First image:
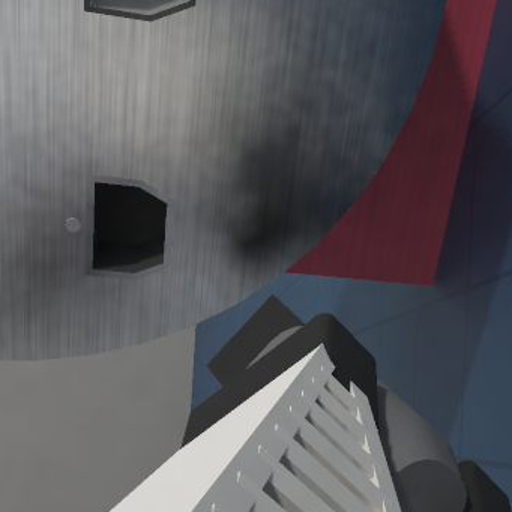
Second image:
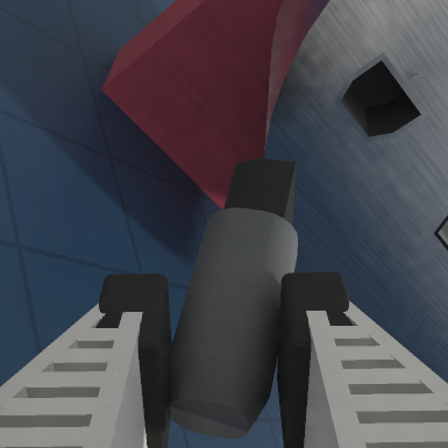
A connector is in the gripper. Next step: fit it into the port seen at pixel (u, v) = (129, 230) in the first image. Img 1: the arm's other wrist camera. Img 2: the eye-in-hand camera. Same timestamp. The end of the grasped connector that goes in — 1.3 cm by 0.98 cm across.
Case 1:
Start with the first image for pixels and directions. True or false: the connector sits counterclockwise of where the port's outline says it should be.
False.
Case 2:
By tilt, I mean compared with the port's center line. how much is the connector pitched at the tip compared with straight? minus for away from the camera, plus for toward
-4°
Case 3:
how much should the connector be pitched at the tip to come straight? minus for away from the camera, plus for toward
+4°
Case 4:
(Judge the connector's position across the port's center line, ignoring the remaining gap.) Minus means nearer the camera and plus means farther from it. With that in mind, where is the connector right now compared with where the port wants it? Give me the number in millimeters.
+10 mm
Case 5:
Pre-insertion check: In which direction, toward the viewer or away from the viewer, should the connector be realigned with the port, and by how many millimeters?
Toward the viewer, 10 mm
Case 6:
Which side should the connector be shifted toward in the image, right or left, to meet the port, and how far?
Left, 18 mm
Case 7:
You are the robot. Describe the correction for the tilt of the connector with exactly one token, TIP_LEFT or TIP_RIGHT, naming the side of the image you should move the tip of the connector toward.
TIP_RIGHT
